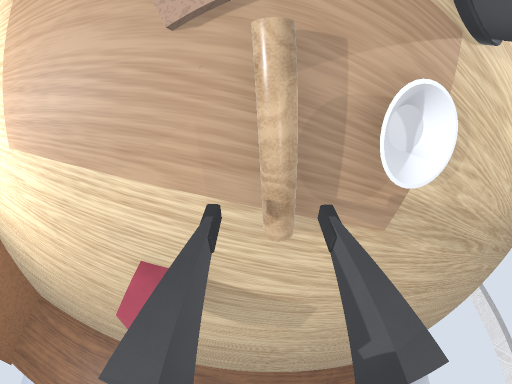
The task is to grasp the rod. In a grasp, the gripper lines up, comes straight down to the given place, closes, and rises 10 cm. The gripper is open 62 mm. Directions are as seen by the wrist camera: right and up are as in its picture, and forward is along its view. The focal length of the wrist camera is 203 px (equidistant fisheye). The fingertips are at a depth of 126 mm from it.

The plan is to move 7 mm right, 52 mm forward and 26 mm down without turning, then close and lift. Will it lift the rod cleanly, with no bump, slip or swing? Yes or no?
No

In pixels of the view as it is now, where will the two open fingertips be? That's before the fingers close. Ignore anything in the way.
[238, 234] and [307, 234]

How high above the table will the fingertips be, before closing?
10 mm

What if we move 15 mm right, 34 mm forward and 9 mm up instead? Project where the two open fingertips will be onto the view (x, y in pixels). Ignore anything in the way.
[247, 196] and [323, 197]

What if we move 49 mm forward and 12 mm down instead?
[230, 219] and [301, 220]

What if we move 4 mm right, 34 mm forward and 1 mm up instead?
[233, 206] and [310, 206]

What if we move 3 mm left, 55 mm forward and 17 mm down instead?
[228, 224] and [296, 224]
